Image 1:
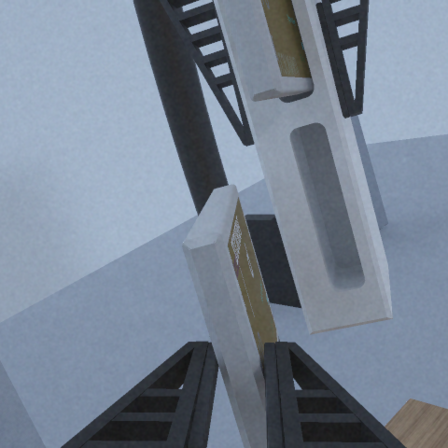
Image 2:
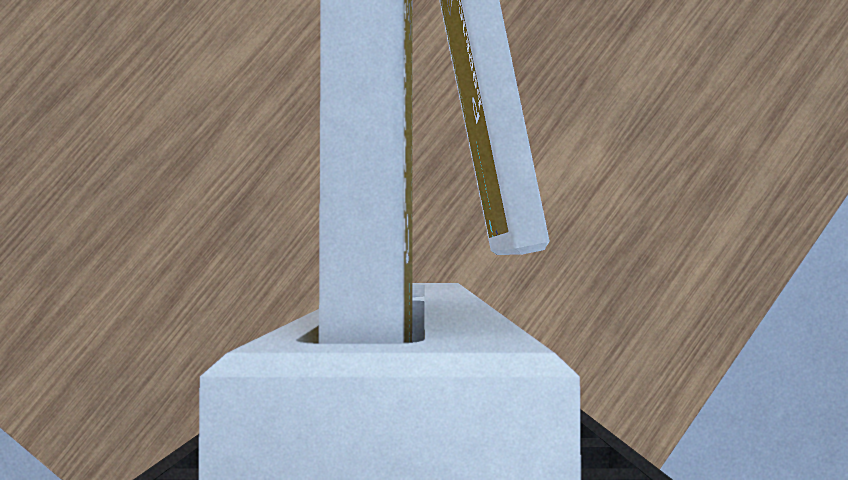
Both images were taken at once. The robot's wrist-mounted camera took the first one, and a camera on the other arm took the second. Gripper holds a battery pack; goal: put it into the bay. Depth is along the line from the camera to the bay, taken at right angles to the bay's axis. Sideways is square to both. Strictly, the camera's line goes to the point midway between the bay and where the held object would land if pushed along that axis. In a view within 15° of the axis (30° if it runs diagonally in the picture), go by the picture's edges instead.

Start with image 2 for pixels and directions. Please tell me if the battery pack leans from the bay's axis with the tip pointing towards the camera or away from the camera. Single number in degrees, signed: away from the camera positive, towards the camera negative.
1
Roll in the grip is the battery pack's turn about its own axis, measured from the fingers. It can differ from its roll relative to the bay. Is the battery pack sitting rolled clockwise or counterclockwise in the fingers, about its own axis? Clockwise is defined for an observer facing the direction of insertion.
Counterclockwise
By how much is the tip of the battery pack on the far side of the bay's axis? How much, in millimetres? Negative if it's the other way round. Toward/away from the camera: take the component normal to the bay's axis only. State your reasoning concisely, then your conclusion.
Image 2: tip at (516, 252), bay at (399, 289)
Image 1: tip at (246, 262), bay at (328, 210)
Let g be the gap along the axis, d the offset away from image 2's camera, and s the offset to the right in image 2
s ≈ 27.2 mm
In image 2 it looks 8.7 mm out along the axis: 1.0 g + 0.05 d = 8.7
In image 1 it looks 23.6 mm out along the axis: 0.22 g + 0.85 d + 0.49 s = 23.6
Solving: g = 8.2 mm, d = 10.0 mm
Final answer: 10.0
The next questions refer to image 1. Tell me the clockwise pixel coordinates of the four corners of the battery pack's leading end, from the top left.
(217, 191), (232, 187), (273, 330), (258, 334)
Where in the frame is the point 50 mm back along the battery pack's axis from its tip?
(242, 317)
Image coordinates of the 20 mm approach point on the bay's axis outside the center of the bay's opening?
(322, 225)
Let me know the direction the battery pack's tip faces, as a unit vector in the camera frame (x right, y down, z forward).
[0.00, -0.18, 0.98]
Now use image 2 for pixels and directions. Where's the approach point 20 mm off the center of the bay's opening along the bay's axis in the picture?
(399, 201)
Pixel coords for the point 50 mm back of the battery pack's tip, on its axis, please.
(474, 49)
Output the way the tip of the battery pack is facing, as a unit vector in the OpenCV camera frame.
[0.20, 0.98, -0.03]
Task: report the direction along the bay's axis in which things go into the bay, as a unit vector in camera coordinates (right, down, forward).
[0.00, 1.00, -0.03]
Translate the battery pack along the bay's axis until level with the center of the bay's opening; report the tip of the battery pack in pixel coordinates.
(516, 288)
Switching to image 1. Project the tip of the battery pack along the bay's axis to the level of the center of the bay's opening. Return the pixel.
(251, 255)
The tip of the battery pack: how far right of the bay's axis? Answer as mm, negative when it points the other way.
-14.3
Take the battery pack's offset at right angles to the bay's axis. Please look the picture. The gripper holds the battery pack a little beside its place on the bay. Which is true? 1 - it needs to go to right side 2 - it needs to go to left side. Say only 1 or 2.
1
